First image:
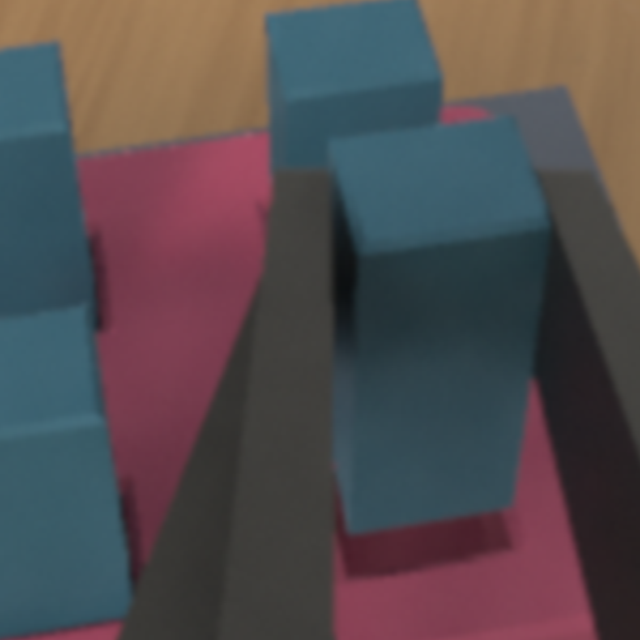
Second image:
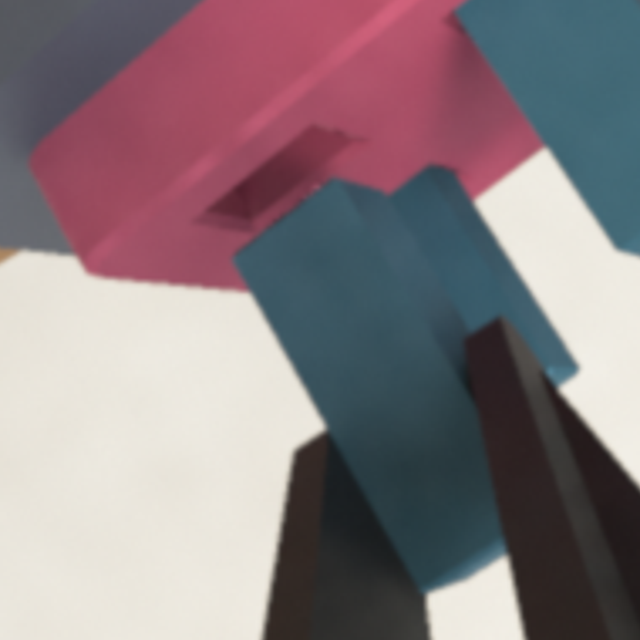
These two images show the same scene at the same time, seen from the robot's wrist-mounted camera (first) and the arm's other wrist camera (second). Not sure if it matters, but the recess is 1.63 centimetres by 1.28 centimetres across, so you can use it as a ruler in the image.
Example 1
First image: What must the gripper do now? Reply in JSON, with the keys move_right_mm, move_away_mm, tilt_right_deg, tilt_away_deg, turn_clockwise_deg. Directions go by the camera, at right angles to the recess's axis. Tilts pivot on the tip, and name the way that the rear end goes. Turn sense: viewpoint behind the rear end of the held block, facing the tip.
{"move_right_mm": 0.0, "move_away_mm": 0.0, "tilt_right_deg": 0, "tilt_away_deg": 0, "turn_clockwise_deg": 0}

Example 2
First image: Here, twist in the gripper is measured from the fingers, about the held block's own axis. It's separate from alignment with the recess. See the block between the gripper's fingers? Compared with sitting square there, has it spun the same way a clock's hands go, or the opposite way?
It has spun the opposite way to a clock's hands, by 11°.

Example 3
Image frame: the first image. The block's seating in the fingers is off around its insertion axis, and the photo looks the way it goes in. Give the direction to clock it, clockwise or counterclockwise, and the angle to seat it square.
clockwise, 11°

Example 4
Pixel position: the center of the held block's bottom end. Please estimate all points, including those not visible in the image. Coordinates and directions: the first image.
(417, 468)

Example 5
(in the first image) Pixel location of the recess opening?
(415, 498)

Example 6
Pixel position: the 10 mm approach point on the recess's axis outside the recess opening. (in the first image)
(419, 441)

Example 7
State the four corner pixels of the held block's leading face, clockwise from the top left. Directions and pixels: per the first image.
(333, 432), (476, 409), (504, 505), (355, 530)

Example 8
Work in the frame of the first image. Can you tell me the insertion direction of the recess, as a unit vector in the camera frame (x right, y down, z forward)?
[0.00, 0.72, 0.69]

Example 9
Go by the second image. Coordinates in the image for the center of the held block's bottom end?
(305, 219)

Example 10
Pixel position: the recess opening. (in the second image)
(283, 181)

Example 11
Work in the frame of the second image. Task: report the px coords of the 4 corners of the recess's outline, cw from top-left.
(201, 218), (310, 130), (361, 146), (258, 228)

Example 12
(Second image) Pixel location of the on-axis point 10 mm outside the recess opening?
(326, 253)

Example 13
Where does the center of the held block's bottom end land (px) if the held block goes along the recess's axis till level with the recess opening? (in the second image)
(283, 181)

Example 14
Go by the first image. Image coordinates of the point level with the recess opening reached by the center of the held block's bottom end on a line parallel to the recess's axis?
(415, 498)
